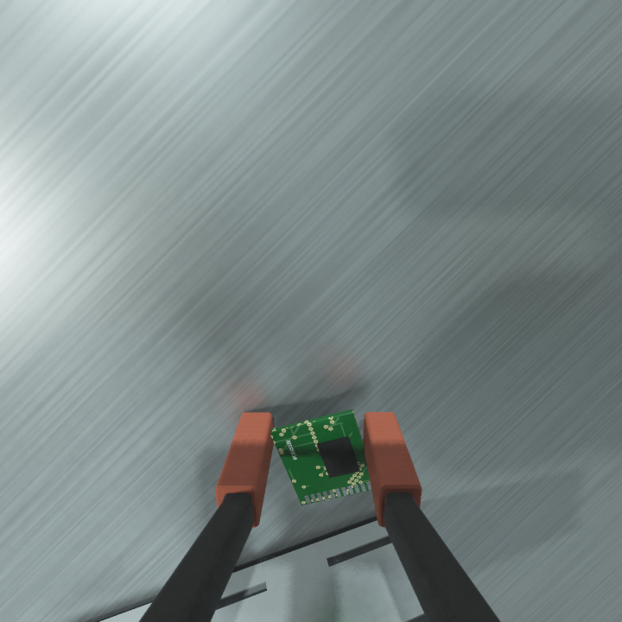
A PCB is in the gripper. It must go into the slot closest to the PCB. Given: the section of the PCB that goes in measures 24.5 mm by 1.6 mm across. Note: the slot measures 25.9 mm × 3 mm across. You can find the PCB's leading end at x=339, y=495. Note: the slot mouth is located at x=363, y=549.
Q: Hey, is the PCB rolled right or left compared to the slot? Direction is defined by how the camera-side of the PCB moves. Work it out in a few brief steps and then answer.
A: Across its leading end, its midline runs from x=302, y=503 to x=376, y=487
Matched to the slot, that would run from x=303, y=512 to x=373, y=479
So it's rolled about 15° left
Answer: Left
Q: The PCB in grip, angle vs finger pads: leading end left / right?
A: Right
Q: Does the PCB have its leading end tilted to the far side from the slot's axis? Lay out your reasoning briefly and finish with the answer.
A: Leading end at x=339, y=495
30 mm back along its center line: x=311, y=422
If it were straight, that would be at x=326, y=417
The difference has a component of 2.2 px to the near side
At about 2.24 px/mm, that's 2.2 / 2.24 = 1.0 mm
Its tail end leans asin(1.0 / 30) = 2° that way, so its leading end points to the far side
Answer: Yes
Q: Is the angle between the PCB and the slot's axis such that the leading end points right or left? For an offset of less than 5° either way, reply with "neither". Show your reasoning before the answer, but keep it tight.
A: Leading end at x=339, y=495
30 mm back along its center line: x=311, y=422
If it were straight, that would be at x=326, y=417
The difference has a component of 15.7 px left
At about 3.51 px/mm, that's 15.7 / 3.51 = 4.5 mm
Its tail end leans asin(4.5 / 30) = 9° that way, so its leading end points right
Answer: Right
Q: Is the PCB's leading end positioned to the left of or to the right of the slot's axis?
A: Left
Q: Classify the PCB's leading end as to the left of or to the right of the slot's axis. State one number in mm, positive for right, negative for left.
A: -5.4
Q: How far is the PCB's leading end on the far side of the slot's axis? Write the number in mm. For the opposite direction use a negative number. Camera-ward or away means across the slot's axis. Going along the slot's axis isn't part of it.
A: -1.0
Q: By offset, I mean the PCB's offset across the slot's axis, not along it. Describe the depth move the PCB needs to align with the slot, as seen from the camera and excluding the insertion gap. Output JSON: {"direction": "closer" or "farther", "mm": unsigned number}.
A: {"direction": "farther", "mm": 1.0}
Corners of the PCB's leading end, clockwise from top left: x=302, y=501, x=376, y=485, x=377, y=489, x=302, y=505
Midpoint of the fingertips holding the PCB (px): x=318, y=428
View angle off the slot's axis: 35°
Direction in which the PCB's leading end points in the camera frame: [0.28, 0.89, 0.37]
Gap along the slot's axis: 27.0 mm
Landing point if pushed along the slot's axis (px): x=348, y=554
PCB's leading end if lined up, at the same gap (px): x=355, y=490
